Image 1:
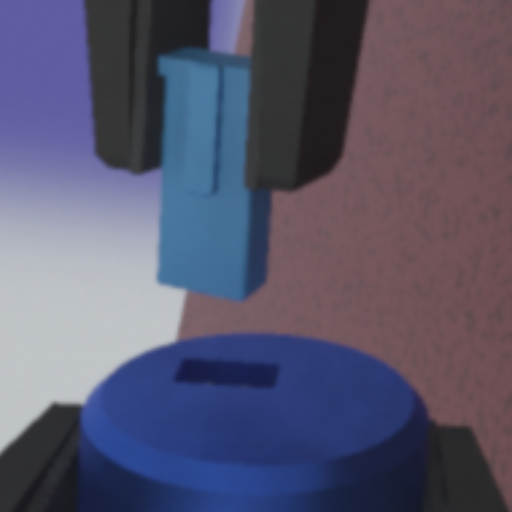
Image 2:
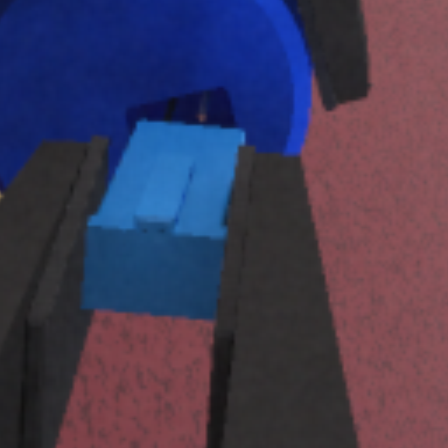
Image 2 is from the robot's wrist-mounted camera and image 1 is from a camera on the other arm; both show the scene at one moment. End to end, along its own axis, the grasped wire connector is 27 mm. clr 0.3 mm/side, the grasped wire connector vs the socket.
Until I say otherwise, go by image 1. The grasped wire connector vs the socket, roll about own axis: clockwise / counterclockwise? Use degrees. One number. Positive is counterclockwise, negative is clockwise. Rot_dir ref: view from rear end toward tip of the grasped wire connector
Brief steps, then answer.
Across its tip, its midline runs from x=168, y=275 to x=256, y=293
Matched to the socket, that would run from x=163, y=280 to x=260, y=287
So it's rolled about 18° clockwise
So: -18
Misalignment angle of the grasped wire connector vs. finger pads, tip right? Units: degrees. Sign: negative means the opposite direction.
-2
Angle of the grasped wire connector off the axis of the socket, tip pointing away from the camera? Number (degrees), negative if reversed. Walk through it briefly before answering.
If it were straight, the grasped wire connector would be seen about 71° from end-on
It's seen about 68° from end-on
Its rear end leans 71 - 68 = 3° toward the camera, so its tip points away from the camera
So: 3
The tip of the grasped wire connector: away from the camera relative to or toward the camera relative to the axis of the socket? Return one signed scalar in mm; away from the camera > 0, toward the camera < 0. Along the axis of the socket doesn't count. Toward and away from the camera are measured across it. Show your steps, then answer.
Image 1: tip at x=212, y=284, socket at x=227, y=372
Image 2: tip at x=189, y=155, socket at x=182, y=127
Let g be the gap along the axis, d the offset away from image 1's camera, and s the offset to the right in image 1
s ≈ -2.4 mm
In image 1 it looks 9.8 mm out along the axis: 0.92 g + 0.39 d = 9.8
In image 2 it looks 2.5 mm out along the axis: 0.4 g + 0.75 d + 0.52 s = 2.5
Solving: g = 11.0 mm, d = -0.9 mm
So: -0.9
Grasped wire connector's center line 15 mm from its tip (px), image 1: x=219, y=159
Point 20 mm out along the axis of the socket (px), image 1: x=237, y=208
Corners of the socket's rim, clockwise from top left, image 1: x=183, y=357, x=280, y=364, x=274, y=388, x=171, y=382
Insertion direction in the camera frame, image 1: [-0.07, 0.99, 0.09]
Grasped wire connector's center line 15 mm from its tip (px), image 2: x=169, y=215
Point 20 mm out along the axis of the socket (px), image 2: x=160, y=212
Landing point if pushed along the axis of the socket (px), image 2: x=199, y=112
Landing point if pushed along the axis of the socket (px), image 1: x=206, y=375
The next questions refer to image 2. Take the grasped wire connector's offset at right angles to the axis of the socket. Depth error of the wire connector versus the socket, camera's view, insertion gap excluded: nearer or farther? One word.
nearer
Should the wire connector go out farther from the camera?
Yes
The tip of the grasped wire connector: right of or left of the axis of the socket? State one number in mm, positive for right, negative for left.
1.4
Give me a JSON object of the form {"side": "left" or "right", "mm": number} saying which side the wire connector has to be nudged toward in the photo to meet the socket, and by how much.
{"side": "left", "mm": 1.4}
